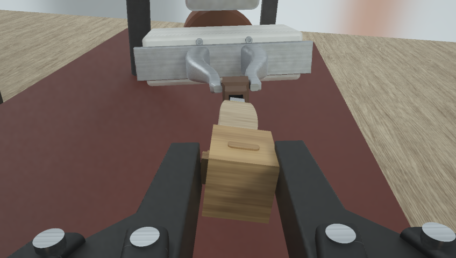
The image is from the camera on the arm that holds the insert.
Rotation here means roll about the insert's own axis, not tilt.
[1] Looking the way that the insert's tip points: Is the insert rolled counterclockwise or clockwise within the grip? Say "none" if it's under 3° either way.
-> Clockwise

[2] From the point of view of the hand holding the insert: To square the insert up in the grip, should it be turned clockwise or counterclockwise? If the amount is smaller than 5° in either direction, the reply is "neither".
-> Counterclockwise

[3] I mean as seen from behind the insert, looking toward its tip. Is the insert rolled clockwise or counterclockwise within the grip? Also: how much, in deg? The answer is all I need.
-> 9° clockwise

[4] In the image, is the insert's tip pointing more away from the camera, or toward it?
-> Away

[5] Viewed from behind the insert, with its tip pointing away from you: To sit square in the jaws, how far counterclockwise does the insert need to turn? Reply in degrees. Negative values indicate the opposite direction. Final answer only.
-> 9
